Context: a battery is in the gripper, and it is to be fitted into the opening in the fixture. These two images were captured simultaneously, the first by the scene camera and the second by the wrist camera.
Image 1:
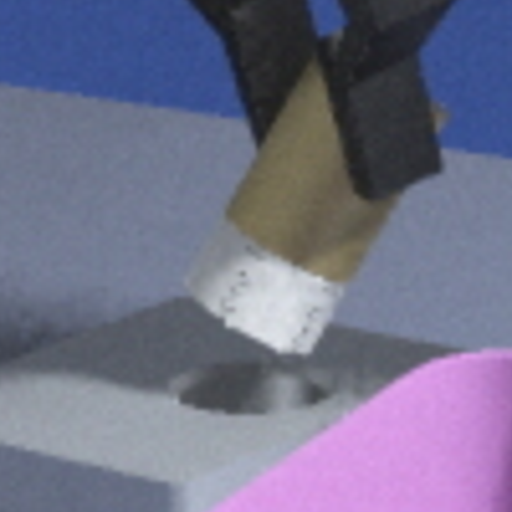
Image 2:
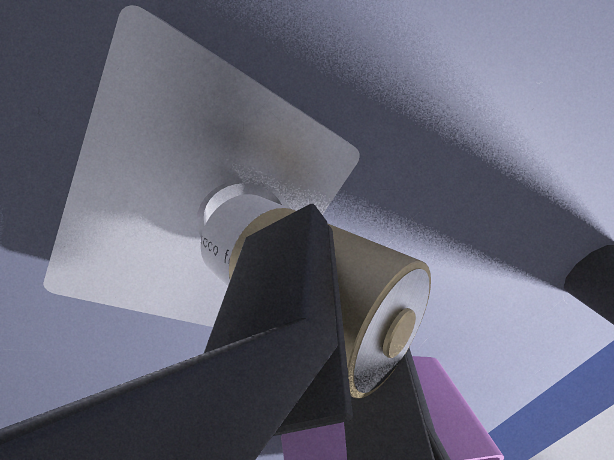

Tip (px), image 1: [246, 317]
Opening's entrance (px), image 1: [252, 387]
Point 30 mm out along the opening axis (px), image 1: [248, 226]
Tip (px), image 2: [243, 237]
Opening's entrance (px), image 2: [245, 223]
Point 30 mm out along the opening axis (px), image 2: [251, 283]
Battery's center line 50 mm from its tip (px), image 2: [396, 330]
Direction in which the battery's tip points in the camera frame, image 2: [-0.68, -0.31, 0.66]
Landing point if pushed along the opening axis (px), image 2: [242, 217]
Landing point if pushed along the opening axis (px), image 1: [248, 383]
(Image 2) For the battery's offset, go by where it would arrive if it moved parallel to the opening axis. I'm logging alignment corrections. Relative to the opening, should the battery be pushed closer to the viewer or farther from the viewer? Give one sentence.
It should be pushed farther from the viewer.
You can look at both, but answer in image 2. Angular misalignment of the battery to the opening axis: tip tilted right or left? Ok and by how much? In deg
Left, 30°
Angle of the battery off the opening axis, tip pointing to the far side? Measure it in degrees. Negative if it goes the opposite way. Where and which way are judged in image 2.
7
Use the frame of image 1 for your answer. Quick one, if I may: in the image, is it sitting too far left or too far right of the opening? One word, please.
left
